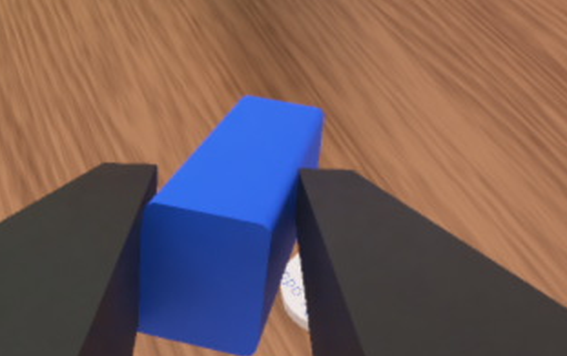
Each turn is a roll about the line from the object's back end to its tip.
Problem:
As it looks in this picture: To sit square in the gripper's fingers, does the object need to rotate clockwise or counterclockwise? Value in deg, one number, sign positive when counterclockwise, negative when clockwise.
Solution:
+6

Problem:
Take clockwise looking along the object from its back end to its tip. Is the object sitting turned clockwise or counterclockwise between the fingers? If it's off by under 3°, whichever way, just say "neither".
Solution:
clockwise

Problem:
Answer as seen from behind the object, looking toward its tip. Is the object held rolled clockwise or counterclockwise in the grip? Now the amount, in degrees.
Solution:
clockwise, 6°

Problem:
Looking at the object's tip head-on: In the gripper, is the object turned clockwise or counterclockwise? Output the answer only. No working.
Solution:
counterclockwise
